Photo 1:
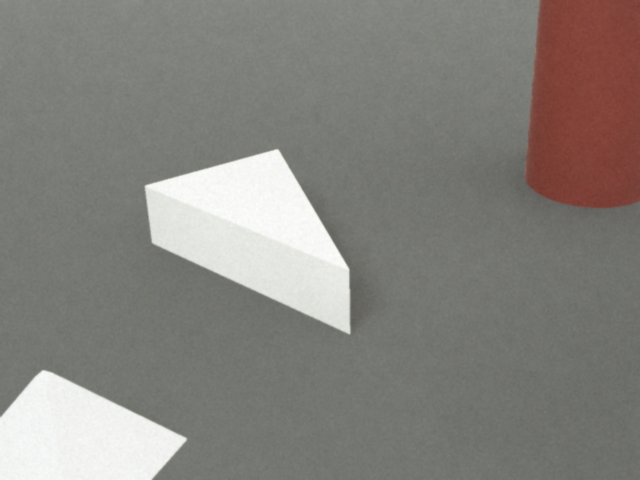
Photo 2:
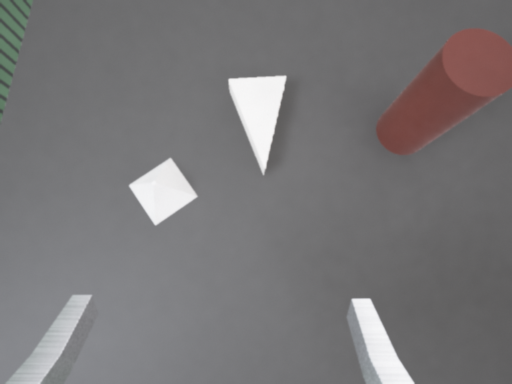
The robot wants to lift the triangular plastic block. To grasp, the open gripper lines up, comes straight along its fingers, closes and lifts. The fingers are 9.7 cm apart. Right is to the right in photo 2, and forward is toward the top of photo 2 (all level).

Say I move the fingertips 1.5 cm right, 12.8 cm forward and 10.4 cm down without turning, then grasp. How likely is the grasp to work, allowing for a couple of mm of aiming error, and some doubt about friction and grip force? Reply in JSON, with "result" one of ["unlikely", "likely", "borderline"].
{"result": "borderline"}

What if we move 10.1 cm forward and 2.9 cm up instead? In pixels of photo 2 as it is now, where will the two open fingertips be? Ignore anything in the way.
(87, 21) and (355, 28)

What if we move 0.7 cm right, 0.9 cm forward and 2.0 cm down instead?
(133, 277) and (349, 280)

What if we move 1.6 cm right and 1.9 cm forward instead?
(140, 255) and (385, 258)

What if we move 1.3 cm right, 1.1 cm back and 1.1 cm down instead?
(138, 328) and (374, 331)
